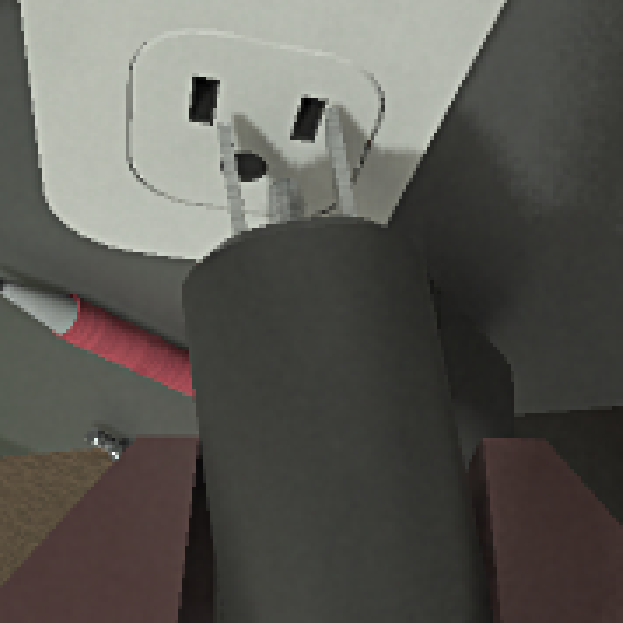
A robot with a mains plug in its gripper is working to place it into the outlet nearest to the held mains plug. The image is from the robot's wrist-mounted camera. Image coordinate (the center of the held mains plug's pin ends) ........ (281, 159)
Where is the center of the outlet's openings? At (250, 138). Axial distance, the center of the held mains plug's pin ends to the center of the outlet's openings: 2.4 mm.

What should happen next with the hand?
Tilt the mains plug's back end 10° left, pivoting on its tip. Roll it 14° clockwise, as seen from its back end. Move the mains plug 4.0 mm left. Then push it straight in.
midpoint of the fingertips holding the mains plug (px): (341, 450)
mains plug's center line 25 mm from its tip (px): (311, 341)
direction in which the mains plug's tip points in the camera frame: [-0.15, -0.97, 0.21]
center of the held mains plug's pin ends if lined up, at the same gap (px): (249, 154)
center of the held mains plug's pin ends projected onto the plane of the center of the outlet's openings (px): (282, 142)
